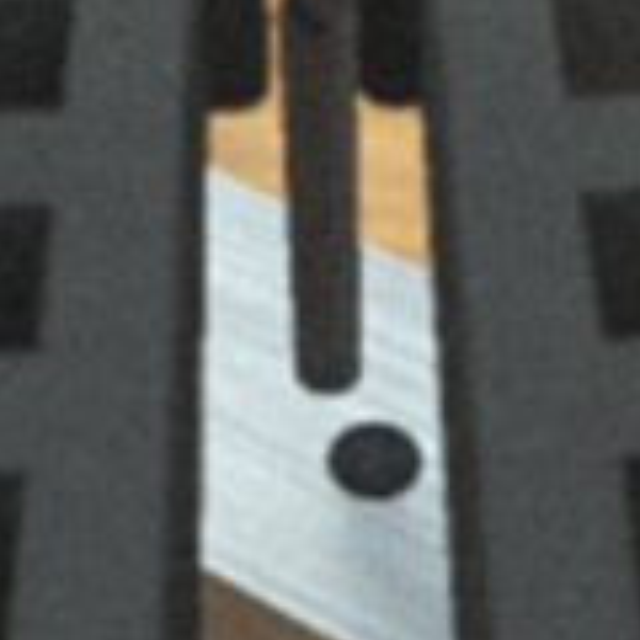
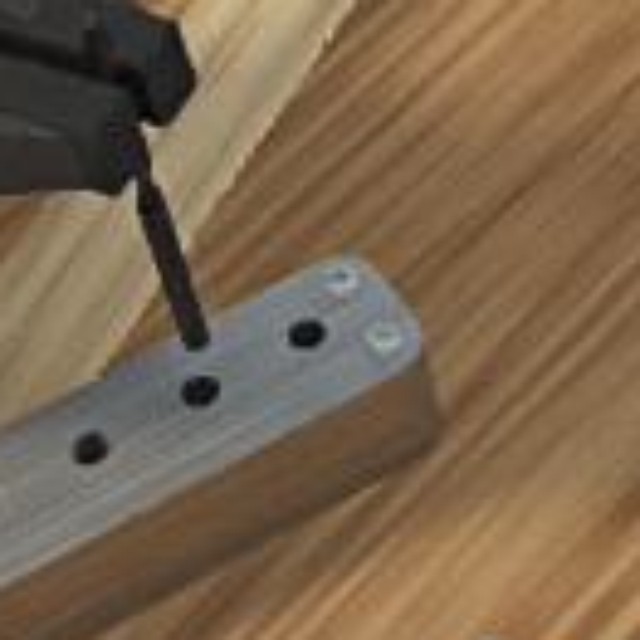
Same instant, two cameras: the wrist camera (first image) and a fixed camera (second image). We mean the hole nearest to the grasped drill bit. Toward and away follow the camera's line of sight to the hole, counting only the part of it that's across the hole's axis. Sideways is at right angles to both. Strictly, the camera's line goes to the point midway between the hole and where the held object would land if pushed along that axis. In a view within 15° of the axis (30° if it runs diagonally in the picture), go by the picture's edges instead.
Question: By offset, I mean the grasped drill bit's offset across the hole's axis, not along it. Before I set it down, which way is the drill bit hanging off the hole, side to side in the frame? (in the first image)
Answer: Left
